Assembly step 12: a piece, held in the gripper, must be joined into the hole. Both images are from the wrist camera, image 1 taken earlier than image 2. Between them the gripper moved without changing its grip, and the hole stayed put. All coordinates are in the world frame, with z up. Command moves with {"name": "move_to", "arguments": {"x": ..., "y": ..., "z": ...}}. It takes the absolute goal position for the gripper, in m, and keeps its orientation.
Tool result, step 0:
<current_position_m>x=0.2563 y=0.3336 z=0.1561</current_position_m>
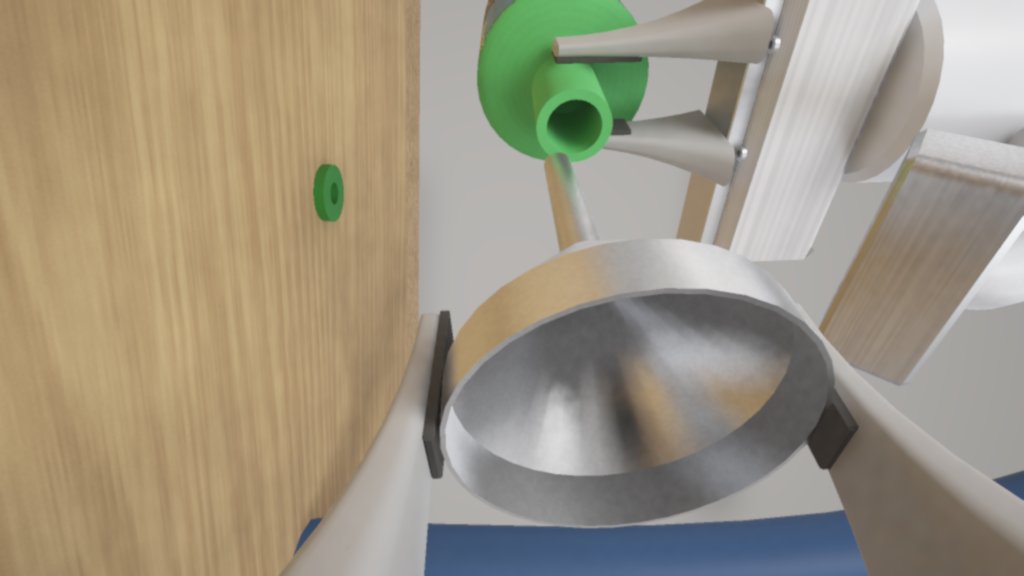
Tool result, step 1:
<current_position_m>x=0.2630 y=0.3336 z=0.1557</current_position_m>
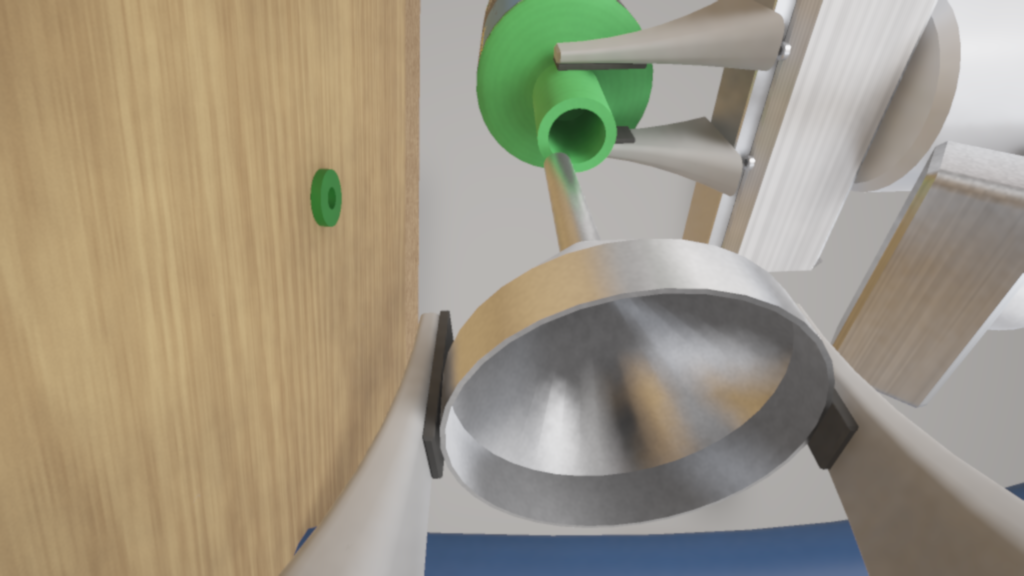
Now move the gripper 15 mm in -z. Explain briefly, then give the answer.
Now at x=0.2630 y=0.3336 z=0.1557
Move by x=0.0000 y=0.0000 z=-0.0150
x: 0.2630 + 0.0000 = 0.2630
y: 0.3336 + 0.0000 = 0.3336
z: 0.1557 - 0.0150 = 0.1407
=> {"name": "move_to", "arguments": {"x": 0.2630, "y": 0.3336, "z": 0.1407}}
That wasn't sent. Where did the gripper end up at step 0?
x=0.2563 y=0.3336 z=0.1561
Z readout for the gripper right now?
0.1557
